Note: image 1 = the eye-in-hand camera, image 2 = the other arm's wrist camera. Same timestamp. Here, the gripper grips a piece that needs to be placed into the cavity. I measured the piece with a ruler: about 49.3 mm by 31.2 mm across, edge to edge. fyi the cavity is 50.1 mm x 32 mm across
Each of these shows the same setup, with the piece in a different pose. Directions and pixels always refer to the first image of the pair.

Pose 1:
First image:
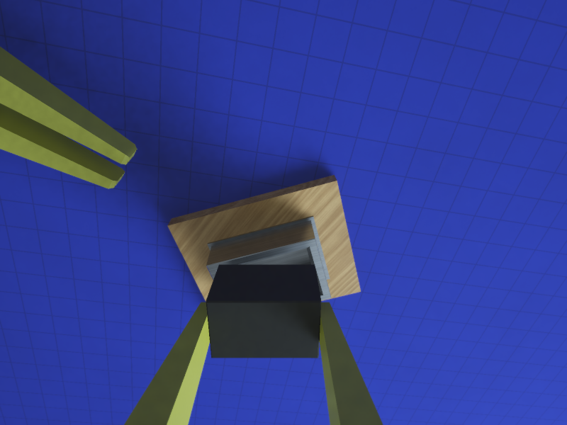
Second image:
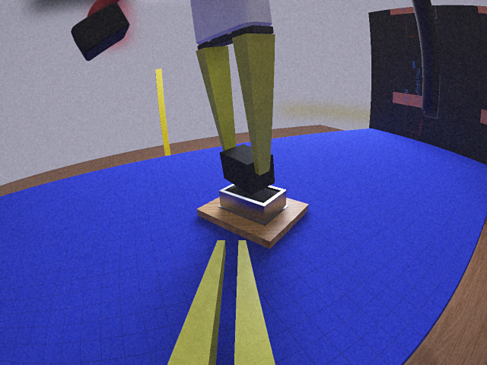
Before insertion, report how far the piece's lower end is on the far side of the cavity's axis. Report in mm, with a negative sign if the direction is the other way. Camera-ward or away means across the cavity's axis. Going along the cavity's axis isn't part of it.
-7
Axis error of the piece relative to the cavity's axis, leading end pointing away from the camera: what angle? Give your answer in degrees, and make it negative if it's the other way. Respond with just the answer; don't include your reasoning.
7
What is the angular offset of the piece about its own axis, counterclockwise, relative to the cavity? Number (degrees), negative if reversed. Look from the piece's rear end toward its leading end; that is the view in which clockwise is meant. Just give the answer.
-15
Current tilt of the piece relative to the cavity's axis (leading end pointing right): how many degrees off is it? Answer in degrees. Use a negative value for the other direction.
2
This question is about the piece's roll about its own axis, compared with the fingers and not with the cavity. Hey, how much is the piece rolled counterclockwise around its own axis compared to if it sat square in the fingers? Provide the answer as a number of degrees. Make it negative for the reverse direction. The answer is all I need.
0

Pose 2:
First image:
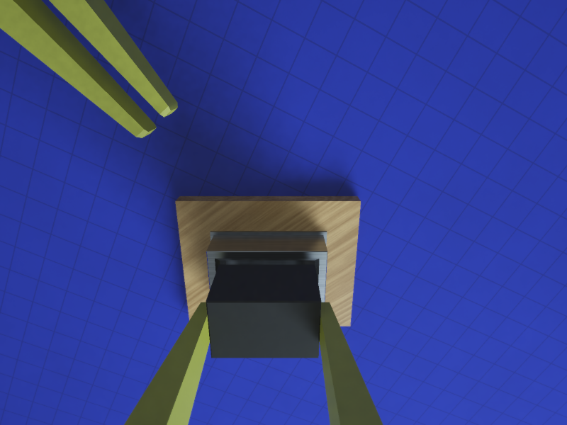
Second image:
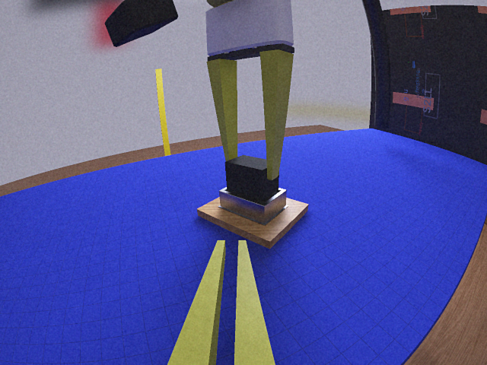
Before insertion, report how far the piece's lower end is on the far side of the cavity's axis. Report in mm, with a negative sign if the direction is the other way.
0
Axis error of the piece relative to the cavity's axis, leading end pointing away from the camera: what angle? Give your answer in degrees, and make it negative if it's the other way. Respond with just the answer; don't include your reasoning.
0
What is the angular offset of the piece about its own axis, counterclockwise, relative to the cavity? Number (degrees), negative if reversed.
0
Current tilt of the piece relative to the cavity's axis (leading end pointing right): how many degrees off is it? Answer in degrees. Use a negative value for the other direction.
0
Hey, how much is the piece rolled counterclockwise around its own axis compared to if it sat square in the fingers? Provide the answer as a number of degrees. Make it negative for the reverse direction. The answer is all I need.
0

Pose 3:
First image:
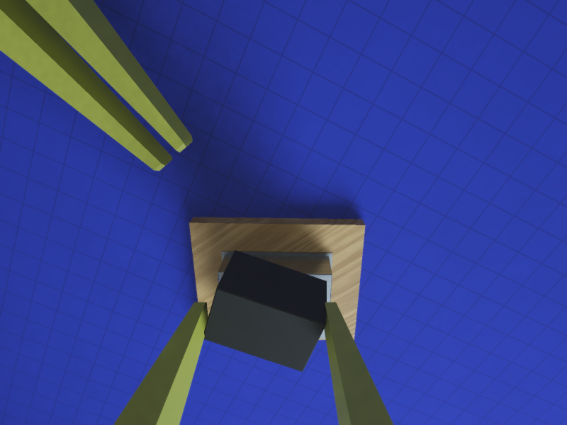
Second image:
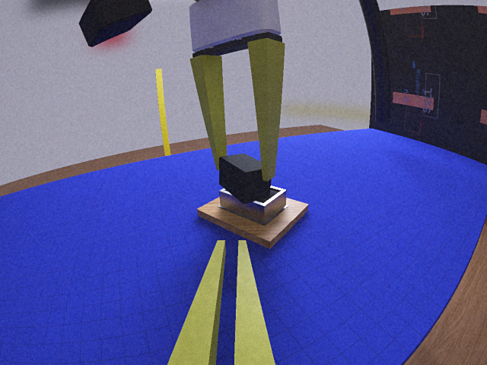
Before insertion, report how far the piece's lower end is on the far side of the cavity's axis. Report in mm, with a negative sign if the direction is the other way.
-17
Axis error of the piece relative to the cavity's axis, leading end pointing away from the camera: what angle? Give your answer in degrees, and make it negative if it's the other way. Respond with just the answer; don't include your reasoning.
-3
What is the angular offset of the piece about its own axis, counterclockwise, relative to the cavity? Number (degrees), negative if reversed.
-18
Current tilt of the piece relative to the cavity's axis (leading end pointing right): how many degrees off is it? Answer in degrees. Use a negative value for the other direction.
4
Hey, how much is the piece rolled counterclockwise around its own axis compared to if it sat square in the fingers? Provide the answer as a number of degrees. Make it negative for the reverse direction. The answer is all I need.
-18

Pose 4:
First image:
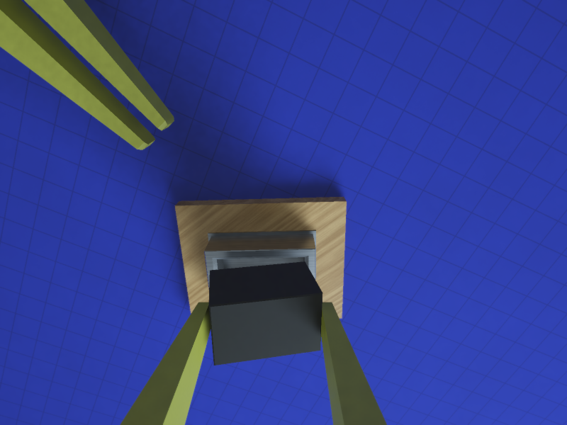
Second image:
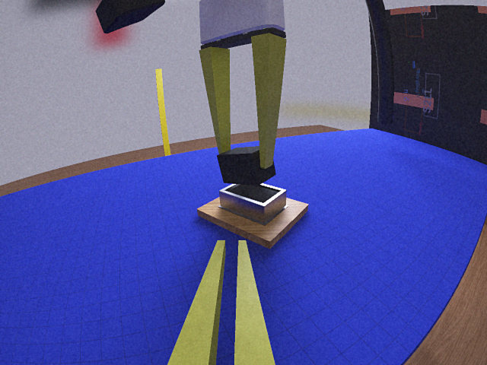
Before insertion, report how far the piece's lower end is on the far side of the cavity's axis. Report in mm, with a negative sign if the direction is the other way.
-5
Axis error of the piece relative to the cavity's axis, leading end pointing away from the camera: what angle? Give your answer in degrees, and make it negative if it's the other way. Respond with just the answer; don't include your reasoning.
4
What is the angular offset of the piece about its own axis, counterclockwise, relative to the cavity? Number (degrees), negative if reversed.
-2
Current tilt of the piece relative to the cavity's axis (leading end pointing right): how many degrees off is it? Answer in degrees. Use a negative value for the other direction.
-11
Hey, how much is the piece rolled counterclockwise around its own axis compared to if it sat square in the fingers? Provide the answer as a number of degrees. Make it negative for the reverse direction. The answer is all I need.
0

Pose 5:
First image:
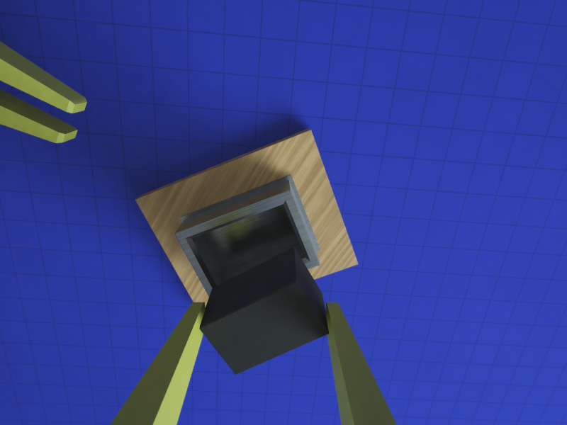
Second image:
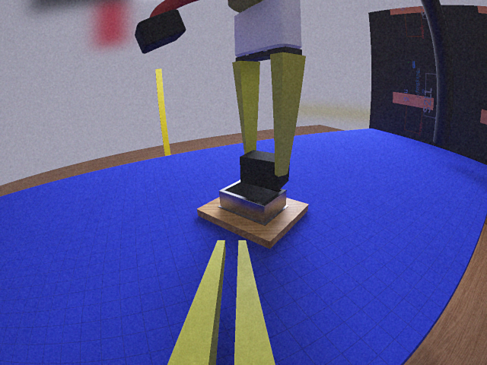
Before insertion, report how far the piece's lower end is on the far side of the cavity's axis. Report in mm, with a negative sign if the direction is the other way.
22
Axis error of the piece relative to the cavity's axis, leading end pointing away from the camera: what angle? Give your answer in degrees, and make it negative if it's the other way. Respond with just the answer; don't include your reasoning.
-1
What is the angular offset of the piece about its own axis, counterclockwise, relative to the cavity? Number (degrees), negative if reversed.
8
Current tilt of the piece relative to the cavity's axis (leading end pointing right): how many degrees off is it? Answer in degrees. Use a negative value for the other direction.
1
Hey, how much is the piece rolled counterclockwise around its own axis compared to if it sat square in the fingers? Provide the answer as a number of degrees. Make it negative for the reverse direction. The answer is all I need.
29
